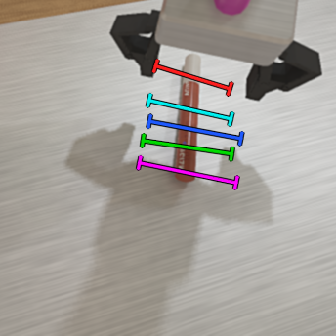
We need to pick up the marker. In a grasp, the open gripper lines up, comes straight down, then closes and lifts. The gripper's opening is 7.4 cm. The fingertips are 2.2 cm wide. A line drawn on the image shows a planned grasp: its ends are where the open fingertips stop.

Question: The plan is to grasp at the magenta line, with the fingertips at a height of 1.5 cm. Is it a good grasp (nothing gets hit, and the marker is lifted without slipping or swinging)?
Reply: No.
